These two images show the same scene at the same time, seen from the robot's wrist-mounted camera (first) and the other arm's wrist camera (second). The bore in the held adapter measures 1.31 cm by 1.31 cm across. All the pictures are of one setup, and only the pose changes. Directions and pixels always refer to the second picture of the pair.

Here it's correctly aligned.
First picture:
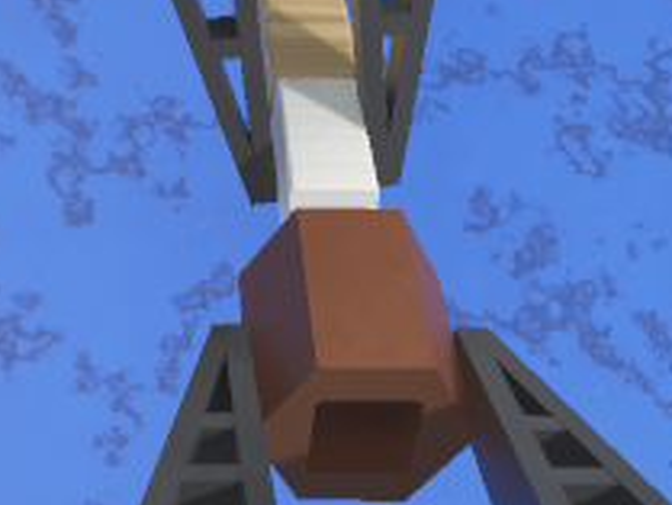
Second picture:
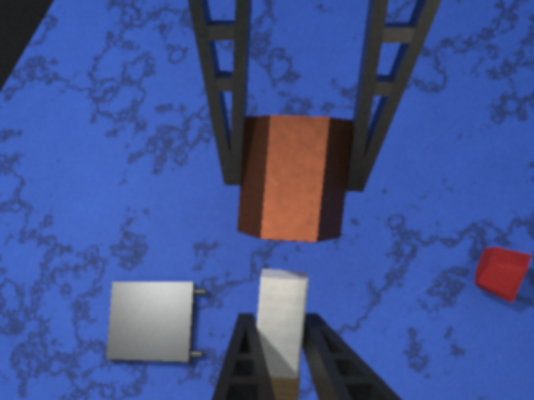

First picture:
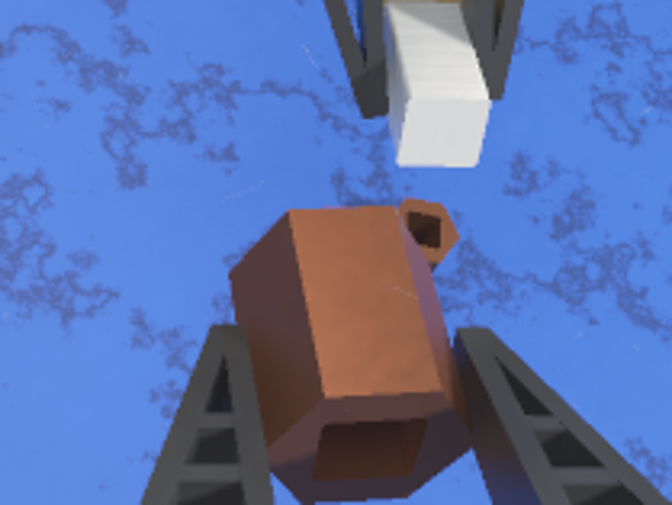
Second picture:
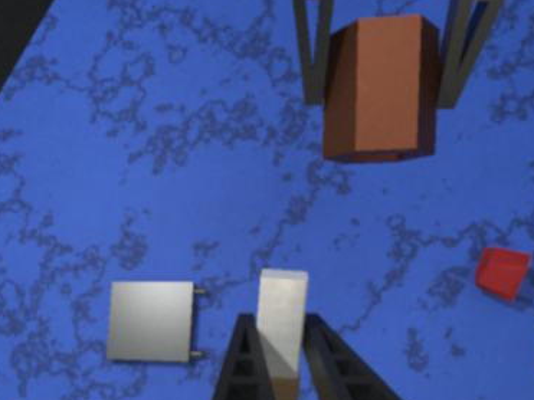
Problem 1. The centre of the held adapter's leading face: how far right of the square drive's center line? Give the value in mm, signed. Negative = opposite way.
20.9
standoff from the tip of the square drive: 32.1 mm

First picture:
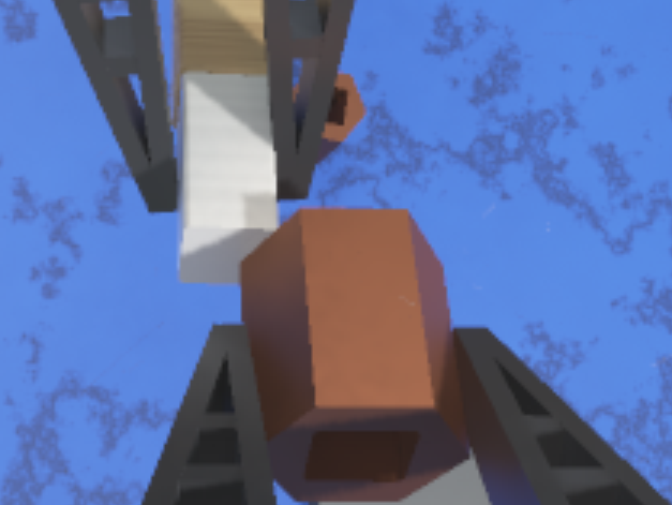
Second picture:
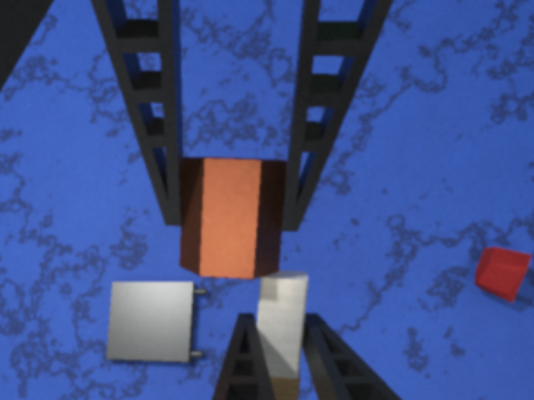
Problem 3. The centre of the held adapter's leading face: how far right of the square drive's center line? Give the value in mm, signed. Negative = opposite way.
-15.6
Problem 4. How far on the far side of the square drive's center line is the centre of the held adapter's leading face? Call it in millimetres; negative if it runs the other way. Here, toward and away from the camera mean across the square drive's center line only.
0.4
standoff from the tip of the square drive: 0.3 mm

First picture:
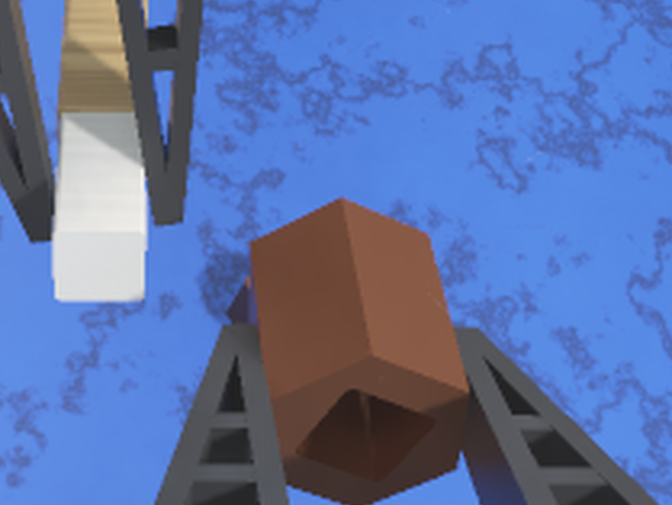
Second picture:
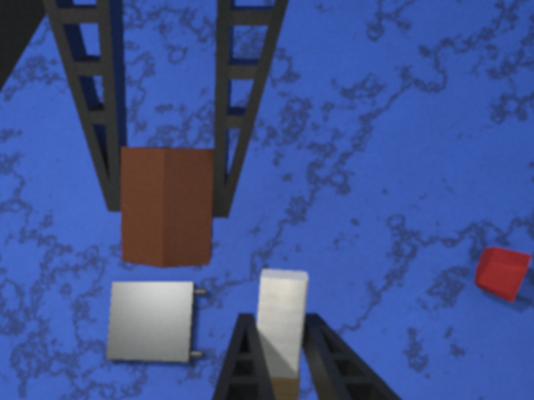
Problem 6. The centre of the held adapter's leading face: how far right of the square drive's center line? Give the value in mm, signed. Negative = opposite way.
-32.7
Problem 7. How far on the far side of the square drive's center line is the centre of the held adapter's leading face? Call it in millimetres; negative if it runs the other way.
1.6
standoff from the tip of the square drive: 2.3 mm

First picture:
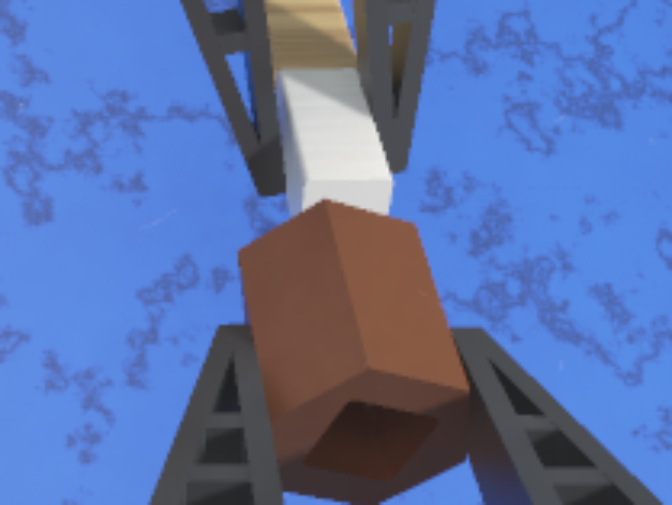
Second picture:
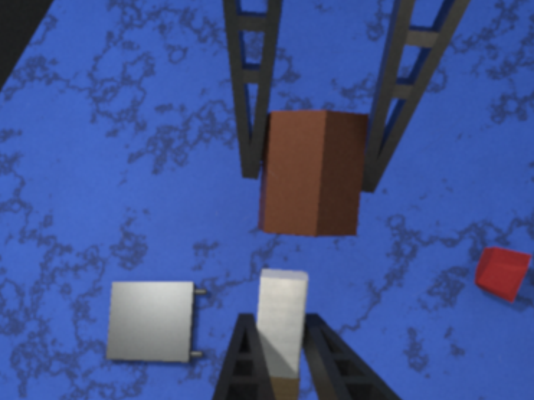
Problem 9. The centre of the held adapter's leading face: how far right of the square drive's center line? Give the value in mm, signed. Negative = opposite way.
4.5
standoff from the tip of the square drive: 11.9 mm

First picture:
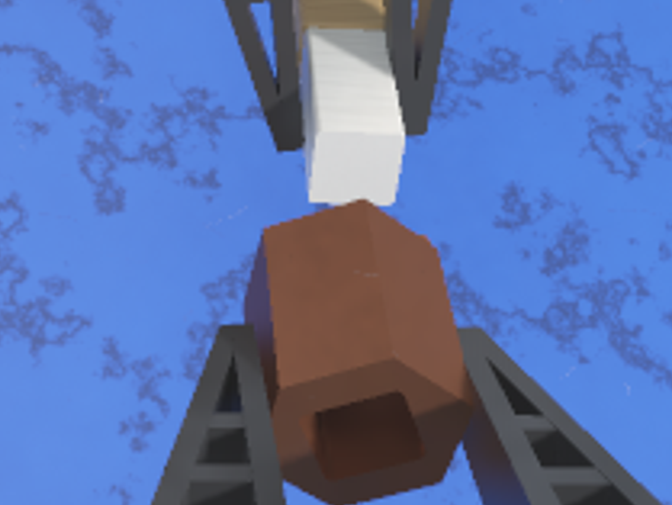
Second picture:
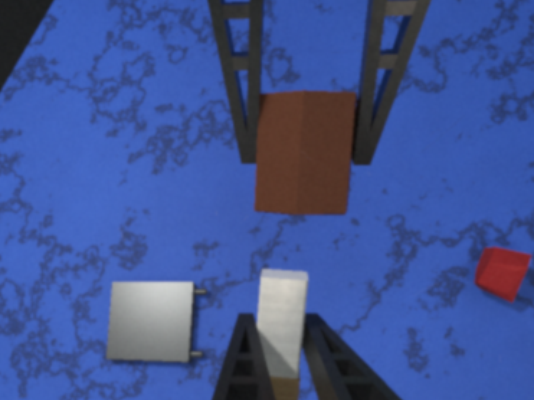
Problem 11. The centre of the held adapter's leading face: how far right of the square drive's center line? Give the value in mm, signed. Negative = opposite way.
3.0
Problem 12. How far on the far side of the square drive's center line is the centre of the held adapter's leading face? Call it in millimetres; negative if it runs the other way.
5.9
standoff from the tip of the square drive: 17.0 mm
